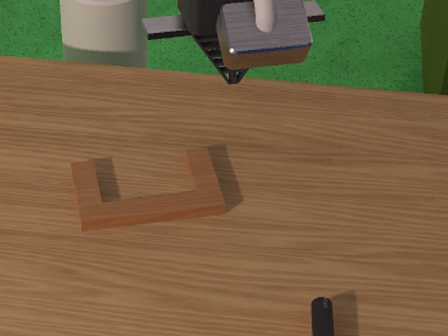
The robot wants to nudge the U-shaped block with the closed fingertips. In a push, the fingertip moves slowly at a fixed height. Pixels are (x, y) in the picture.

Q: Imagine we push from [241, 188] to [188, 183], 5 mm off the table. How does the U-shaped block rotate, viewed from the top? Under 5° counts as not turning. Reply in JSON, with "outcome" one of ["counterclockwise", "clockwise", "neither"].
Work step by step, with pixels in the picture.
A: In the picture, it goes mostly left.
The center of mass is at [148, 195].
The push's line passes above the center of mass.
Pushing left, above the center of mass, turns it counterclockwise.
Answer: {"outcome": "counterclockwise"}
